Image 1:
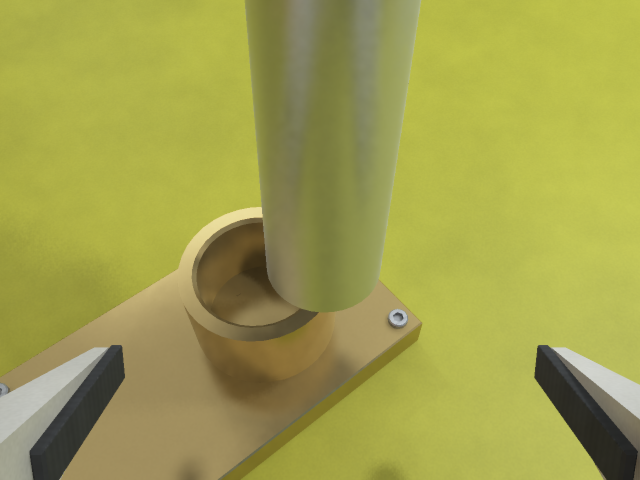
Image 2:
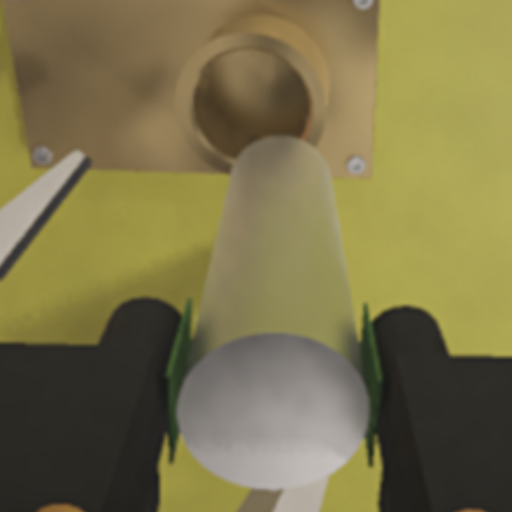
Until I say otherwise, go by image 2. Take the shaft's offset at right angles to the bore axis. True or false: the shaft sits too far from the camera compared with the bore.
True
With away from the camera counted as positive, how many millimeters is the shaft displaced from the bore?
14 mm
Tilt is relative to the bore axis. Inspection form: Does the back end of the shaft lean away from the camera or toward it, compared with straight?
The back end leans 4.8° toward the camera.
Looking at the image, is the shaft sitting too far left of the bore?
No
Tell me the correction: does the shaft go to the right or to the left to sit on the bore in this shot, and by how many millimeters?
To the left, 14 millimeters
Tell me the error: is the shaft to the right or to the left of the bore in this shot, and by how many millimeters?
To the right, 14 millimeters
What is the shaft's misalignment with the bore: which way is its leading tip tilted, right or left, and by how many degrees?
Left, 3.4 degrees
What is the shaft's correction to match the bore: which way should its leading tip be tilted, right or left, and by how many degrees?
Right, 3.4 degrees
